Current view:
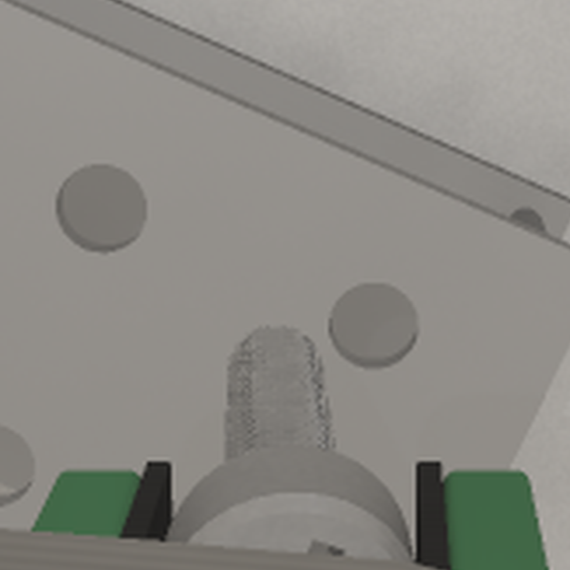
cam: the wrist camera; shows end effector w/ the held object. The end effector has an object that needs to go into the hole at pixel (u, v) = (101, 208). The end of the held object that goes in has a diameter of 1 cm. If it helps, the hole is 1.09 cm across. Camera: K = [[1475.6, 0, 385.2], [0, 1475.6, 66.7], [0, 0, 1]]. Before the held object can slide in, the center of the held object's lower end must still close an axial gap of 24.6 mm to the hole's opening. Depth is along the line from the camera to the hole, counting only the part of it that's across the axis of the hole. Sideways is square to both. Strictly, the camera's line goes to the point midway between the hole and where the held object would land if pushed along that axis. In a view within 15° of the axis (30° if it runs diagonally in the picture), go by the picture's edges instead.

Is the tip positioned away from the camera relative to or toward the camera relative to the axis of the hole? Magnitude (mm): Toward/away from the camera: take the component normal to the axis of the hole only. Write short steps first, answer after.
Tip at (275,368), hole at (101,208)
Gap along the axis ≈ 24.6 mm
Pushed straight in, it lands at (290,295)
Its miss has a component of 3.6 px away from the camera
Scale that way ≈ 8.03 px/mm
Offset = 3.6 / 8.03 = 0.4 mm
Final answer: away, 0.4 mm

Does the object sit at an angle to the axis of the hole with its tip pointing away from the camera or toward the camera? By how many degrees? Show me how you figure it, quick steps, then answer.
Tip at (275,368)
30 mm back along its center line: (283,494)
If it were straight, that would be at (248,495)
The difference has a component of 14.2 px toward the camera
At about 11.23 px/mm, that's 14.2 / 11.23 = 1.3 mm
Its rear end leans asin(1.3 / 30) = 2° that way, so its tip points away from the camera
Final answer: away, 2°

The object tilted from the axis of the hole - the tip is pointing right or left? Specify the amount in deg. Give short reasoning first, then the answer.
Tip at (275,368)
30 mm back along its center line: (283,494)
If it were straight, that would be at (248,495)
The difference has a component of 31.1 px right
At about 11.79 px/mm, that's 31.1 / 11.79 = 2.6 mm
Its rear end leans asin(2.6 / 30) = 5° that way, so its tip points left
Final answer: left, 5°

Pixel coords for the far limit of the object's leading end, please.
(256,408)

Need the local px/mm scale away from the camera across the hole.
8.1

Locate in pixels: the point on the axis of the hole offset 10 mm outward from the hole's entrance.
(84,230)

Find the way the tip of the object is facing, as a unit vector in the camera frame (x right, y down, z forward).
[-0.10, -0.15, 0.98]

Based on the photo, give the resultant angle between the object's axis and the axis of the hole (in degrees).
6°
